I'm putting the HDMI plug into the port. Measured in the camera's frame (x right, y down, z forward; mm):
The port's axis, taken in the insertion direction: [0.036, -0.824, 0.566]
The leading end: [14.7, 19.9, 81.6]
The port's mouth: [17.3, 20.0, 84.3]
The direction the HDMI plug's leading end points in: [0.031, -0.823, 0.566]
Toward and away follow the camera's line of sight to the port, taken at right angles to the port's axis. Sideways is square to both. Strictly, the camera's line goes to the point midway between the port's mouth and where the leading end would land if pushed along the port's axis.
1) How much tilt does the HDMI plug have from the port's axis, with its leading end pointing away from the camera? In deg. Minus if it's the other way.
0.0

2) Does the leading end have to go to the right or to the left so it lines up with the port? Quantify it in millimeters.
right, 2 mm

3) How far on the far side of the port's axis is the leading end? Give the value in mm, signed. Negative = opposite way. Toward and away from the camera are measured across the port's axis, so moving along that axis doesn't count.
-3
